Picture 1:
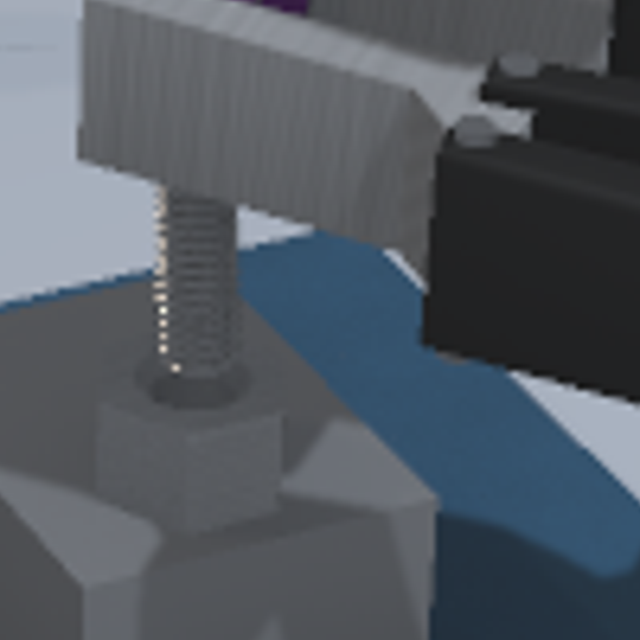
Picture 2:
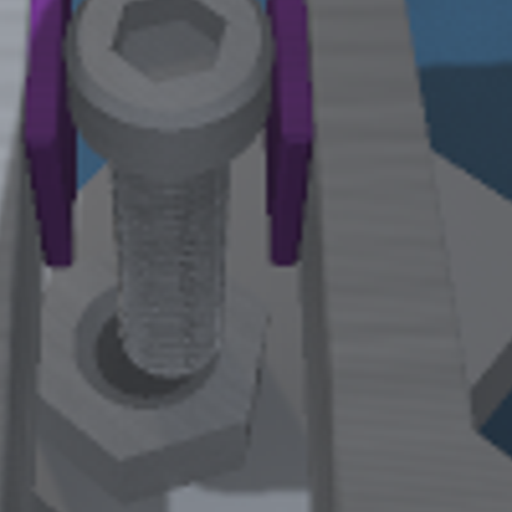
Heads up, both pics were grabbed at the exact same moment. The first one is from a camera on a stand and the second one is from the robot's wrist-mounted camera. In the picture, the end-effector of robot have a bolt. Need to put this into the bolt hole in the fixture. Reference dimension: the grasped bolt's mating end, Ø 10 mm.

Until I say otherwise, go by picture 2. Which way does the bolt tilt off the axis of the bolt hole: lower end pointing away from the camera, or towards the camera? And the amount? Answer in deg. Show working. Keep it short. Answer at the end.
If it were straight, the bolt would be seen about 24° from end-on
It's seen about 27° from end-on
Its top leans 27 - 24 = 3° away from the camera, so its lower end points towards the camera
Final answer: towards, 3 degrees
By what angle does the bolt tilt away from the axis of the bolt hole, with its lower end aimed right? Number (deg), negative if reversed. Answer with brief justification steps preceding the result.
Lower end at [171, 334]
30 mm back along its center line: [170, 174]
If it were straight, that would be at [169, 186]
The difference has a component of 1.7 px right
At about 12.2 px/mm, that's 1.7 / 12.2 = 0.1 mm
Its top leans asin(0.1 / 30) = 0° that way
Final answer: 0
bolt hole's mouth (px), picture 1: [192, 378]
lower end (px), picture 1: [199, 356]
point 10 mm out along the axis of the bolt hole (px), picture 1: [194, 304]
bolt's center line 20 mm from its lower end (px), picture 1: [197, 204]
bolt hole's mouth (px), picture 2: [146, 343]
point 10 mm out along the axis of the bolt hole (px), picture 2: [144, 300]
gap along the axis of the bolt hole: 1.7 mm
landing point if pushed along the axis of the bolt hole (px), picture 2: [171, 341]
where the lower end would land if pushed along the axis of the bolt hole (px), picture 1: [198, 368]
